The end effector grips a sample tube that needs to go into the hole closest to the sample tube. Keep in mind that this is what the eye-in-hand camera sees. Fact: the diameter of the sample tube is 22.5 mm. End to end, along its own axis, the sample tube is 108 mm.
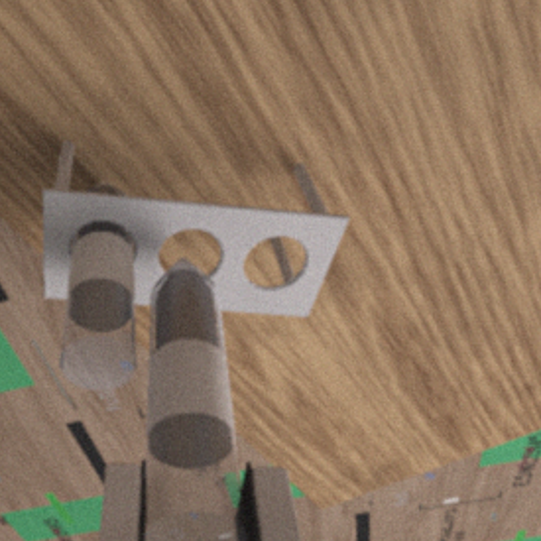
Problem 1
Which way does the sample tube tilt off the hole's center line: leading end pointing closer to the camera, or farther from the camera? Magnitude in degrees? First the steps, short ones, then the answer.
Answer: If it were straight, the sample tube would be seen about 35° from end-on
It's seen about 33° from end-on
Its back end leans 35 - 33 = 2° closer to the camera, so its leading end points farther from the camera
=> 2° farther
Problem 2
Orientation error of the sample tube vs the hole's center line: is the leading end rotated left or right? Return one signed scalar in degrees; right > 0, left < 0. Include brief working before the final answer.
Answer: Leading end at [183, 264]
50 mm back along its center line: [187, 358]
If it were straight, that would be at [196, 362]
The difference has a component of 8.3 px left
At about 3.41 px/mm, that's 8.3 / 3.41 = 2.4 mm
Its back end leans asin(2.4 / 50) = 3° that way, so its leading end points right
=> 3
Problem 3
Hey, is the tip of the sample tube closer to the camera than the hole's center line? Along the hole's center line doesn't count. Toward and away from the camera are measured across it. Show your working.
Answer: Leading end at [183, 264], hole at [190, 257]
Gap along the axis ≈ 8.7 mm
Pushed straight in, it lands at [181, 250]
Its miss has a component of 8.3 px closer to the camera
Scale that way ≈ 2.28 px/mm
Offset = 8.3 / 2.28 = 3.6 mm
=> yes
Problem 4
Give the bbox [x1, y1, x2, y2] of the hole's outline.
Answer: [158, 230, 221, 283]
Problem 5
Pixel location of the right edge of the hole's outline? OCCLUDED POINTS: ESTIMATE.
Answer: [221, 252]
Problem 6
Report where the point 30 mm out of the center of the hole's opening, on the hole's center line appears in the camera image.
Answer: [197, 308]
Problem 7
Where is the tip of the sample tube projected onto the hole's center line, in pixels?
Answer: [192, 271]
